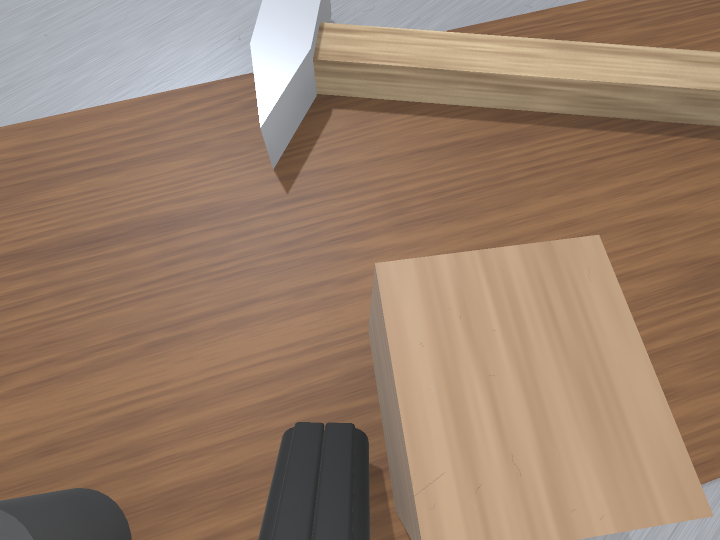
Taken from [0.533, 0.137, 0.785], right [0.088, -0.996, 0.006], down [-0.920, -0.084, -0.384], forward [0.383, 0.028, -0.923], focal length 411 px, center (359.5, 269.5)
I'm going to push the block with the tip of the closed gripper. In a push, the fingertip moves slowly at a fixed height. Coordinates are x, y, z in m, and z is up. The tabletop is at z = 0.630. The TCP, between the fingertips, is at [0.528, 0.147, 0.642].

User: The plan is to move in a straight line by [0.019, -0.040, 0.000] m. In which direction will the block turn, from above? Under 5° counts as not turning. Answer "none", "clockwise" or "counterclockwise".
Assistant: none

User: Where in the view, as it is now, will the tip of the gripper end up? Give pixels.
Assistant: [452, 401]

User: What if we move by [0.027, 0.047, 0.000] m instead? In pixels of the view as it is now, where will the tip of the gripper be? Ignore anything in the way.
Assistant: [200, 355]
